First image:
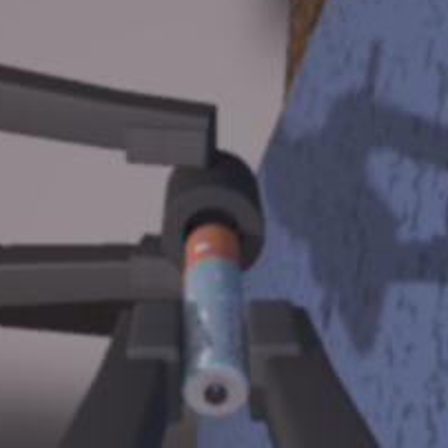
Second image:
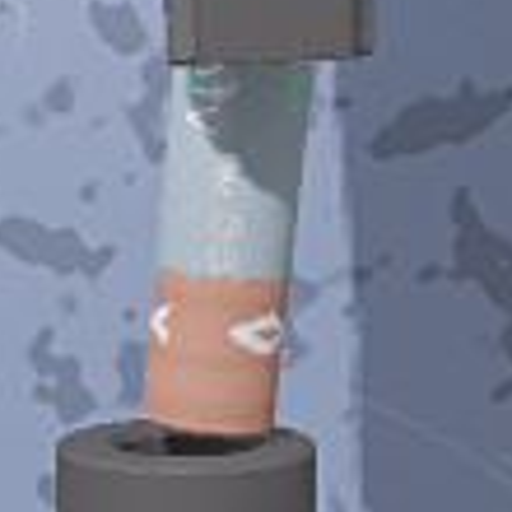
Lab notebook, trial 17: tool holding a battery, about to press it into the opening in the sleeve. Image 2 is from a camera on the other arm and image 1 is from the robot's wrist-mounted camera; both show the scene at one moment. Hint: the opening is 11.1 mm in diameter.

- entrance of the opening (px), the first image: (213, 236)
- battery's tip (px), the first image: (212, 247)
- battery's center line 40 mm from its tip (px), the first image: (215, 375)
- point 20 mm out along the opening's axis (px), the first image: (214, 282)
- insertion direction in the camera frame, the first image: [-0.01, -0.48, 0.88]
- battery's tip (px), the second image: (207, 423)
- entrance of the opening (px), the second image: (186, 440)
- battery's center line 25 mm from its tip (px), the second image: (241, 98)
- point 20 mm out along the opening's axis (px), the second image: (186, 183)
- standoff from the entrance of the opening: 1 mm
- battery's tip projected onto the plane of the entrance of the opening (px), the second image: (207, 441)
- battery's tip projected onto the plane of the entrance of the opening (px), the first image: (212, 244)

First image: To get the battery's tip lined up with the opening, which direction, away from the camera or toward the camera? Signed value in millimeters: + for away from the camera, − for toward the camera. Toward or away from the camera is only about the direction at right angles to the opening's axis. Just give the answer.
-2

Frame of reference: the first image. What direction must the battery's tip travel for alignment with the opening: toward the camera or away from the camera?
toward

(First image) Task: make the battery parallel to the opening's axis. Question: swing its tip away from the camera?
yes

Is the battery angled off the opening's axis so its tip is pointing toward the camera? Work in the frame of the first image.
yes

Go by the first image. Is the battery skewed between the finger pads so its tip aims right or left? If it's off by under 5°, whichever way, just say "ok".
ok

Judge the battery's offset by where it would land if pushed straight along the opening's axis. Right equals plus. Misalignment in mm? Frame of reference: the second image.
2 mm

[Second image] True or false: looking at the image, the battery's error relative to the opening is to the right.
True
